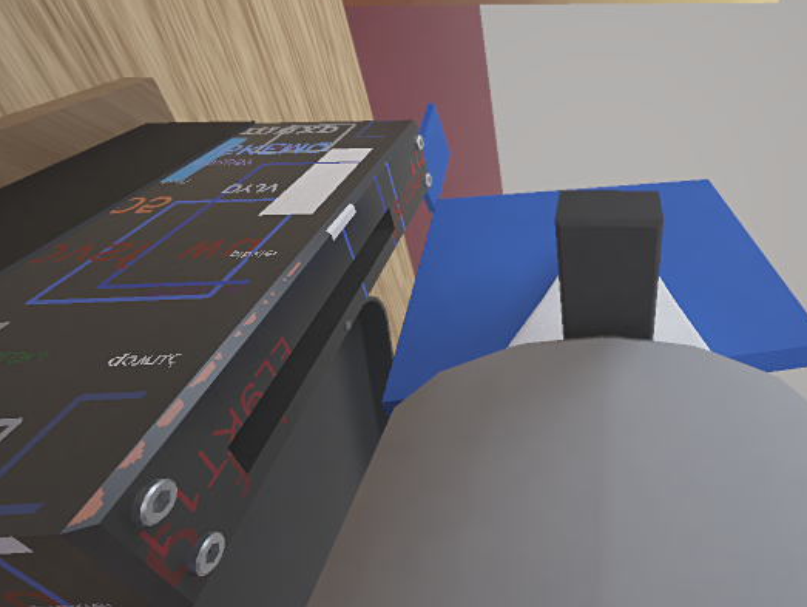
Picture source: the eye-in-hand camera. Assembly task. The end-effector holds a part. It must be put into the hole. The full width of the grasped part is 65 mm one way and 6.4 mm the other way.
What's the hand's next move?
Tilt the part's back end 4 degrees down in the image and 5 degrees closer to the camera, pivoting on its leading end. Move the part 3 mm down in the image and 9 mm closer to the camera. Then guide it straight in.
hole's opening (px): (337, 303)
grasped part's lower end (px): (419, 284)
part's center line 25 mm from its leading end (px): (528, 273)
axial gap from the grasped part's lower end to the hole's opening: 13 mm
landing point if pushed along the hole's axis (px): (360, 286)
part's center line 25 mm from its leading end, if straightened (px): (528, 280)
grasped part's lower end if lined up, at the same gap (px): (402, 301)
